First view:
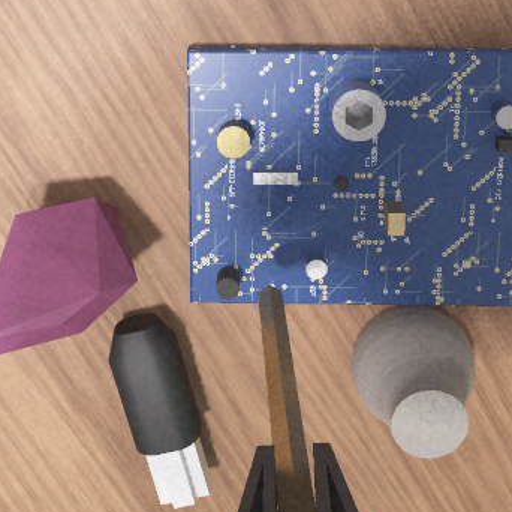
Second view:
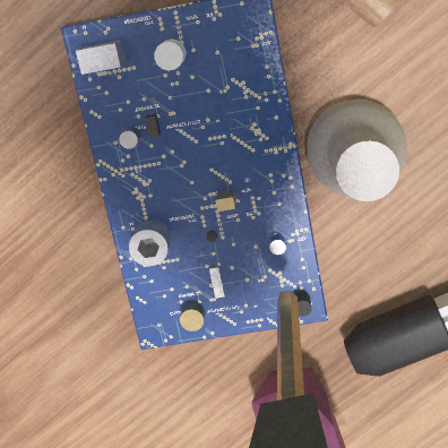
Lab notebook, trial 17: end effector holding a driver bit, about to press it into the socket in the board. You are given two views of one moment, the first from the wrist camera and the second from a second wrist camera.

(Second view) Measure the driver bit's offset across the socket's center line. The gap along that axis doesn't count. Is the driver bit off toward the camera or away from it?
away

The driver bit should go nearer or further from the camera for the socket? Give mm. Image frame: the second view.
Nearer, 4 mm.

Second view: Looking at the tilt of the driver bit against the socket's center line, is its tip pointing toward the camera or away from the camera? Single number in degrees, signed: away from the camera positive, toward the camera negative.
3
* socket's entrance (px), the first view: (358,115)
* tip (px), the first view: (270,296)
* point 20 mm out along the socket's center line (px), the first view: (370,145)
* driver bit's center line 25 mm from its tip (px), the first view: (278,361)
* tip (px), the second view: (287,298)
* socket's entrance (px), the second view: (148,248)
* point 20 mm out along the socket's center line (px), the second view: (134,280)
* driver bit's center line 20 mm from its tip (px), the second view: (288,334)
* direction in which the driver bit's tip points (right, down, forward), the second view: [0.03, -0.19, 0.98]
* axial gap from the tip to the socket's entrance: 8 mm
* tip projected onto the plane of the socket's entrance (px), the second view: (286,285)
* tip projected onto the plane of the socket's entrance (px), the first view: (269,279)
